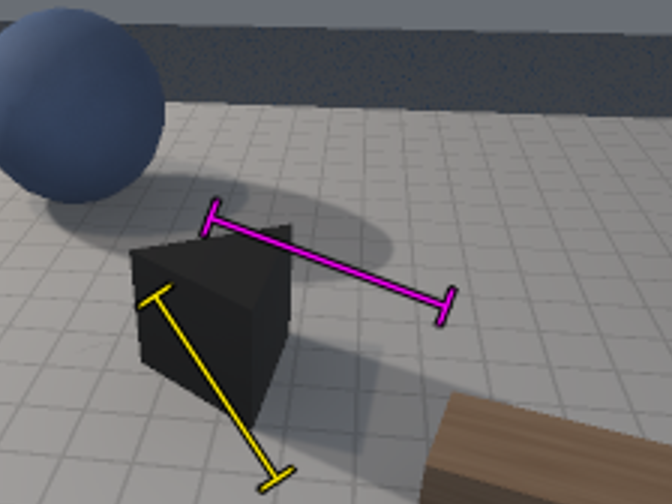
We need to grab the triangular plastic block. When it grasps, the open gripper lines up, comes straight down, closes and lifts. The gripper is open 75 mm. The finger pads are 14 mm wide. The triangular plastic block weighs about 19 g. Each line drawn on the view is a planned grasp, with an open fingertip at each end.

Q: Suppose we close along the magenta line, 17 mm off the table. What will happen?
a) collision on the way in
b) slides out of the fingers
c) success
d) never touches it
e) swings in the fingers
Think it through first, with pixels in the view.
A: Open fingertips: (210, 217) and (446, 306)
Way in: clear.
Between the pads: nothing. They close 5 mm to the side of it.
Answer: d
